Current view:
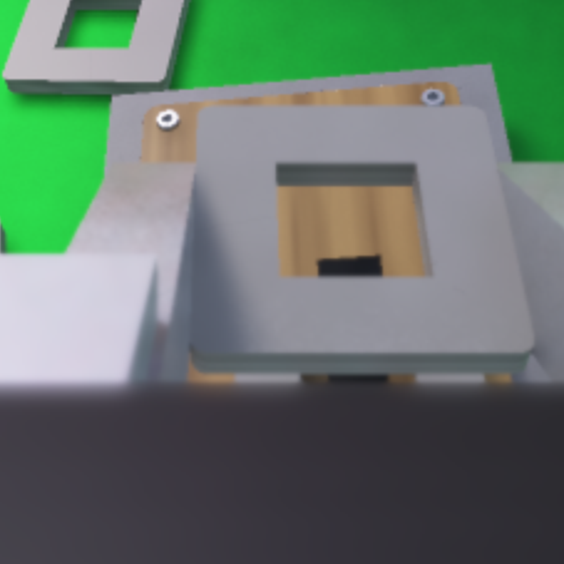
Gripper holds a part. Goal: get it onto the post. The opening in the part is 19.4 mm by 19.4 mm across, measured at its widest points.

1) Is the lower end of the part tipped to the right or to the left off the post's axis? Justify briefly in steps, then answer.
Lower end at (348, 241)
10 mm back along its center line: (354, 193)
If it were straight, that would be at (344, 196)
The difference has a component of 9.3 px to the right
At about 7.82 px/mm, that's 9.3 / 7.82 = 1.2 mm
Its rear end leans asin(1.2 / 10) = 7° that way, so its lower end points to the left
Answer: left
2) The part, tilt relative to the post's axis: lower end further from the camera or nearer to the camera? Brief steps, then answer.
If it were straight, the part would be seen about 35° from end-on
It's seen about 38° from end-on
Its rear end leans 38 - 35 = 3° further from the camera, so its lower end points nearer to the camera
Answer: nearer
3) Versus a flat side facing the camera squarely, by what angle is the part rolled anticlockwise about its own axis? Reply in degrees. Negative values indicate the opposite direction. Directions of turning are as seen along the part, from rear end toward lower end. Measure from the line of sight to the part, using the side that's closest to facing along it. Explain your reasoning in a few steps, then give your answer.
Across its lower end, its midline runs from (195, 241) to (501, 241)
Square to the camera, that would run from (197, 221) to (503, 261)
So it's rolled about 9° anticlockwise
Answer: 9
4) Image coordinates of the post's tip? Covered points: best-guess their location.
(351, 283)
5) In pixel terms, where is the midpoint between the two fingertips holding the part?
(342, 224)
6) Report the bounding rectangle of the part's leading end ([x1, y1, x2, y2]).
[190, 130, 529, 375]
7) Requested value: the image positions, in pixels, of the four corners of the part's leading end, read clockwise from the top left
(198, 130), (478, 130), (529, 375), (190, 375)
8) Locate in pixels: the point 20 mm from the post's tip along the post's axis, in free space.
(345, 199)
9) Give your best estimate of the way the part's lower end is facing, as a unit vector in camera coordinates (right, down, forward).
[0.00, 0.68, 0.73]
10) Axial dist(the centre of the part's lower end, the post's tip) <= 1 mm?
no
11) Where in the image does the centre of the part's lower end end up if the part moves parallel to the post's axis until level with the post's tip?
(351, 288)
